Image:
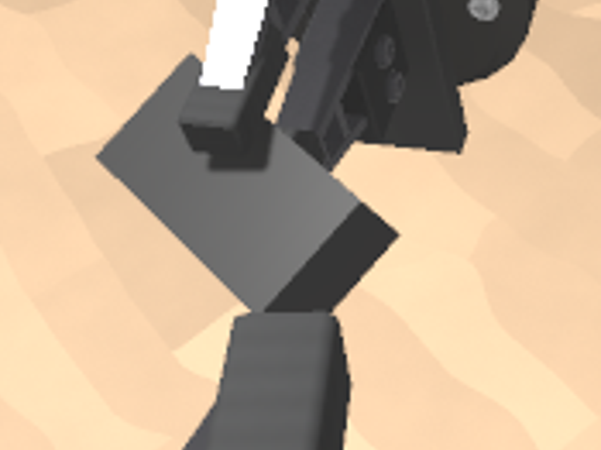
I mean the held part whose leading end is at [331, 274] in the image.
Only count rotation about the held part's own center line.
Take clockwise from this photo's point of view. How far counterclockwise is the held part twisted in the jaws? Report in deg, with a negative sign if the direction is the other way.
19
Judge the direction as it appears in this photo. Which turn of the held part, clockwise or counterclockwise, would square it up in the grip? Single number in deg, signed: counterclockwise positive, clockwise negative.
-19
